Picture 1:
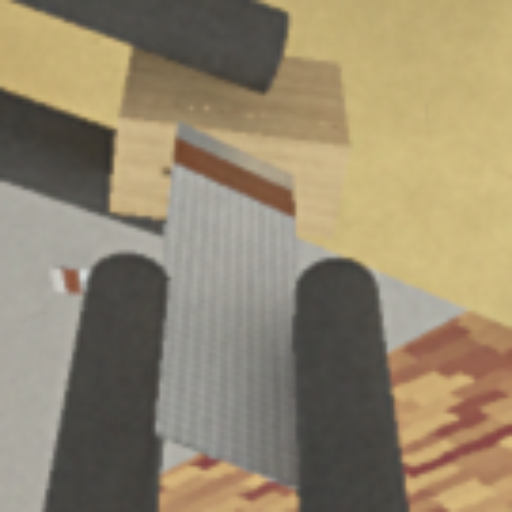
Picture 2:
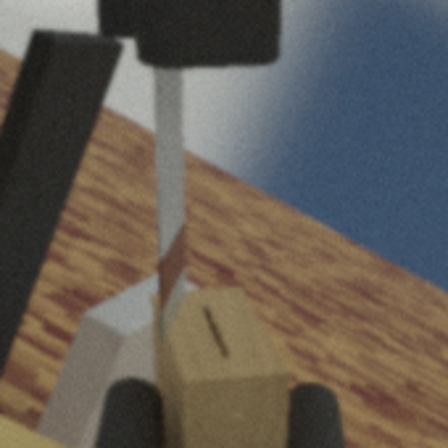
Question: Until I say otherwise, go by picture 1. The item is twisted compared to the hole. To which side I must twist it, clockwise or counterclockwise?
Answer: Counterclockwise
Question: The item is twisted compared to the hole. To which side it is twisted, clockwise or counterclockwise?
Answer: Clockwise
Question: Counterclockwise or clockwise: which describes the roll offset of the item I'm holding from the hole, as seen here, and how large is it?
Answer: Clockwise, 19.8°.
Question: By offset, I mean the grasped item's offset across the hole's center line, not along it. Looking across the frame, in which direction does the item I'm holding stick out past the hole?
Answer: To the right.
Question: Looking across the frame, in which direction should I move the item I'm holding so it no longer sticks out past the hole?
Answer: To the left.
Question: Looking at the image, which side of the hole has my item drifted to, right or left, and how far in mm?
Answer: Right, 0.7 mm
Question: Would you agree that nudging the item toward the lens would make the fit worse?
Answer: Yes
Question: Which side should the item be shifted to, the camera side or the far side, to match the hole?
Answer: The far side, 5.1 mm.
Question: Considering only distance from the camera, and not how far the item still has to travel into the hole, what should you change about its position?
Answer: Move it farther from the camera
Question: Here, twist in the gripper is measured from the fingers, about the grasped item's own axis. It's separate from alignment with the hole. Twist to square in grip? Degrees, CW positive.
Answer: -26.1°
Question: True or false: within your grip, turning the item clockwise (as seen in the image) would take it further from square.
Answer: True
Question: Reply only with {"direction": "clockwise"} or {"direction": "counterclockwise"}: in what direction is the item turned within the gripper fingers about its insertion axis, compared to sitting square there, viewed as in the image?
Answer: {"direction": "clockwise"}
